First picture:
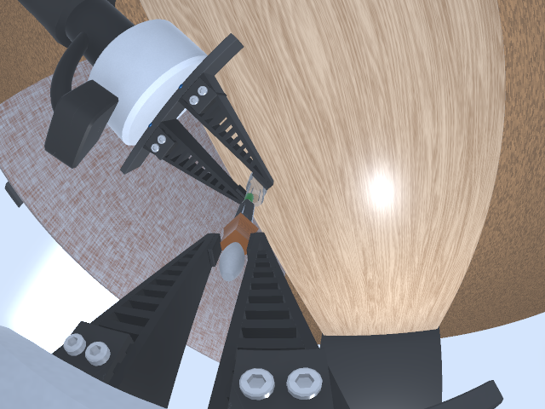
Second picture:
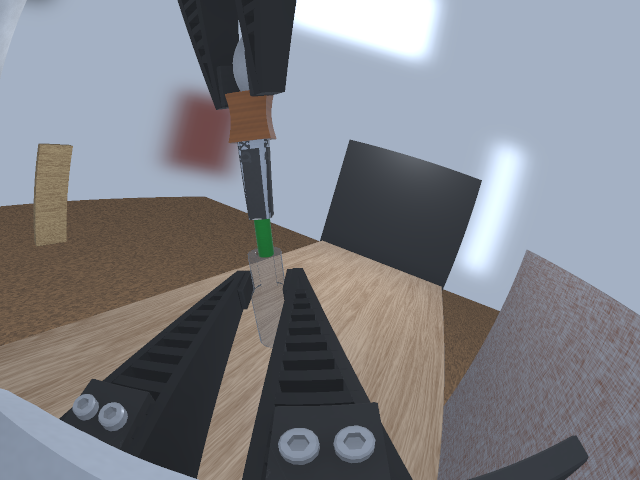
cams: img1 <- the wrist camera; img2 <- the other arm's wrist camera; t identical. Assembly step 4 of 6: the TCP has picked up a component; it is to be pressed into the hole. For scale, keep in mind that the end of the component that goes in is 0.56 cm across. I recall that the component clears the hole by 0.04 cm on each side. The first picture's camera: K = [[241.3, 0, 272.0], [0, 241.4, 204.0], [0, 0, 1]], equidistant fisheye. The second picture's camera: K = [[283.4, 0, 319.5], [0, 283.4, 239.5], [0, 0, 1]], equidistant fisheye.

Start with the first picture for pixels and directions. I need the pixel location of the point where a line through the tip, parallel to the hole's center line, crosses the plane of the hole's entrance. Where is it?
[249, 196]
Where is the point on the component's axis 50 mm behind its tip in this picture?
[237, 240]
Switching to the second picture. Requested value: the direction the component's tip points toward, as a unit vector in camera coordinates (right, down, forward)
[0.06, 0.95, 0.32]
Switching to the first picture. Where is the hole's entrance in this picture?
[254, 198]
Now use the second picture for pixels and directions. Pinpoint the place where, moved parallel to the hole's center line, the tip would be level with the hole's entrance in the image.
[266, 255]
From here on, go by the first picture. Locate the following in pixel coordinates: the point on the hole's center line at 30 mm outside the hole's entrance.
[249, 221]
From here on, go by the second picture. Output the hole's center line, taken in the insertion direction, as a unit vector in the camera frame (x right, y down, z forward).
[0.06, 0.95, 0.32]
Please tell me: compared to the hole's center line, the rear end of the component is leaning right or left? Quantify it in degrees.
0 degrees
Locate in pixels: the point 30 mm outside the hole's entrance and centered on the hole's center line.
[254, 168]
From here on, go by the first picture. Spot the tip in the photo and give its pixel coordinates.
[249, 196]
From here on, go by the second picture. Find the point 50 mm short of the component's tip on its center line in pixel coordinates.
[251, 107]
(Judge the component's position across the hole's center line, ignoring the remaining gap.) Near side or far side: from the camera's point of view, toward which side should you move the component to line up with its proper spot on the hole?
Far side
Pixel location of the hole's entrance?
[264, 252]
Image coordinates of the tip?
[266, 254]
